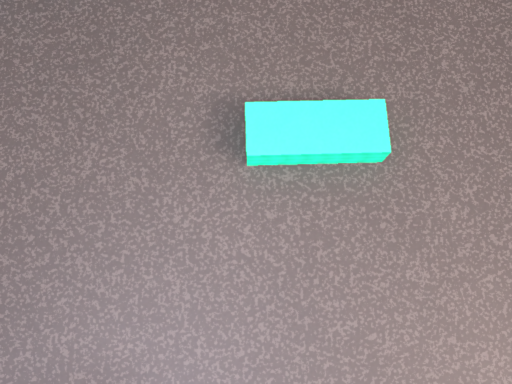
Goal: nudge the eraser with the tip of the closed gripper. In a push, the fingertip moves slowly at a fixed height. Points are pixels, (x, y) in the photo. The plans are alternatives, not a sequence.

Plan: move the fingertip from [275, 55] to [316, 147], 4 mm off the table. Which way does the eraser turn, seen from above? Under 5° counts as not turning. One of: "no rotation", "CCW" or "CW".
CCW

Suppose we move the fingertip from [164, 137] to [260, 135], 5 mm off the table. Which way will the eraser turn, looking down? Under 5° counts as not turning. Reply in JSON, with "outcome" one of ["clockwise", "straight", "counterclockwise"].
{"outcome": "straight"}

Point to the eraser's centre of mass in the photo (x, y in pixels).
[314, 132]

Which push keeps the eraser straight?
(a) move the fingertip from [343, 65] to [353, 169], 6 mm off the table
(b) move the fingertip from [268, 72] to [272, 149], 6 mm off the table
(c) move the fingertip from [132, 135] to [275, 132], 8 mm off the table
(c)

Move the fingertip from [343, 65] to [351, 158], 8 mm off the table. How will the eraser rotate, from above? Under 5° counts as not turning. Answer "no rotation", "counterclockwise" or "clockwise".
clockwise

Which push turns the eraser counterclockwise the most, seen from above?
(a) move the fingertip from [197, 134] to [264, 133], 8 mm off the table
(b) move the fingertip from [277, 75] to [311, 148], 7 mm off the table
(b)

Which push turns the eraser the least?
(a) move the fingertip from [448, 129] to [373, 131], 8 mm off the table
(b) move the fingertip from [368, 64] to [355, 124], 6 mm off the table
(a)

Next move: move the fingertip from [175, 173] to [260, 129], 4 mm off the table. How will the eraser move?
It slides, and turns clockwise by about 10° (seen from above).

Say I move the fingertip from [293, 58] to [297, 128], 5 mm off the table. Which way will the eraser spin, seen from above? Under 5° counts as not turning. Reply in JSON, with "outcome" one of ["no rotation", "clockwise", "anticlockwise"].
{"outcome": "anticlockwise"}

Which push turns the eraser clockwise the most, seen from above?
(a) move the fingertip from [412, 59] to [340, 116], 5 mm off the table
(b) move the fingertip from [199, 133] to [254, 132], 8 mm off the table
(a)
